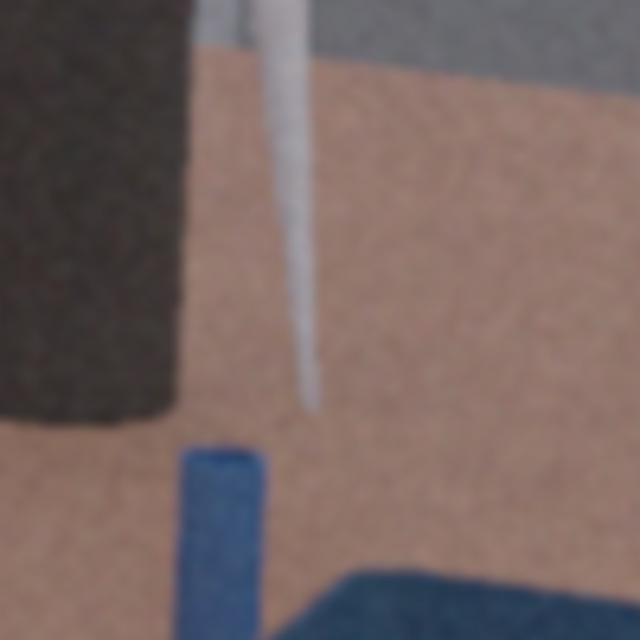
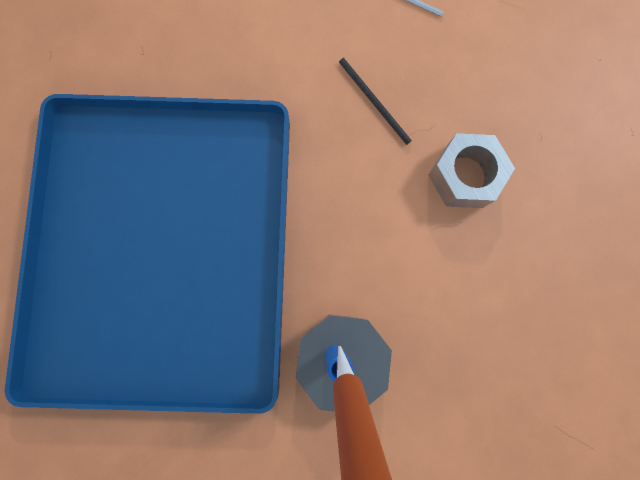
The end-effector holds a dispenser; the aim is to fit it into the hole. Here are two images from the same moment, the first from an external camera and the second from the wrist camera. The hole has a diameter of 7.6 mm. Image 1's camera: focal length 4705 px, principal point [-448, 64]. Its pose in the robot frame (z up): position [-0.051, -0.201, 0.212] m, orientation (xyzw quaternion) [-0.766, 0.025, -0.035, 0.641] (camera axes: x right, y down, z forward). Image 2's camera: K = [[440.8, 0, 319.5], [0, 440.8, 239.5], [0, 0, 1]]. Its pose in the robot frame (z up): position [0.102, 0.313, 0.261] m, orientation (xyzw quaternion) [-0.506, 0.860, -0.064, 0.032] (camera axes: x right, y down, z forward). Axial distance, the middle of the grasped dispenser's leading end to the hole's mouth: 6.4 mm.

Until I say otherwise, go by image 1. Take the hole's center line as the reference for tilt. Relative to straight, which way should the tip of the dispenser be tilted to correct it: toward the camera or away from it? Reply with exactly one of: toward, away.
away
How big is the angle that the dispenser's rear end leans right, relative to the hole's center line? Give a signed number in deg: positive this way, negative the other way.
-7
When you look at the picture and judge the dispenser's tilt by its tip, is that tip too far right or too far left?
The tip is too far right.
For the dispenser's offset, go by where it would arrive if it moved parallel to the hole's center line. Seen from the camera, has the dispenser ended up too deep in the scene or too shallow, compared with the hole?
Too shallow
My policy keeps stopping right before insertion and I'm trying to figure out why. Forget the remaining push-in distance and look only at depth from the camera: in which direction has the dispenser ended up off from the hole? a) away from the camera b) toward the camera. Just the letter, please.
b
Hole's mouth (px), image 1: [223, 454]
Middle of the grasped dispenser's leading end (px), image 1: [310, 409]
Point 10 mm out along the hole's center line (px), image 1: [227, 370]
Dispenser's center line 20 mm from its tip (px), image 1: [296, 237]
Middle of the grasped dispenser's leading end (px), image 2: [339, 347]
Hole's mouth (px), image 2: [340, 370]
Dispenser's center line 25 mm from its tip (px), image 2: [343, 364]
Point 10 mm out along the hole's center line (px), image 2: [342, 374]
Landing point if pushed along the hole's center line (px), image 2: [338, 345]
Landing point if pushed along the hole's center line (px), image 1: [307, 463]
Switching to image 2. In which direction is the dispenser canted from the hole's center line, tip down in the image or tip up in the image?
Up
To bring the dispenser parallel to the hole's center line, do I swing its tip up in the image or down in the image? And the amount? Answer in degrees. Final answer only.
8° down
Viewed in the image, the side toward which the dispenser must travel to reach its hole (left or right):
Right
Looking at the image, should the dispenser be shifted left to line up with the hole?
No
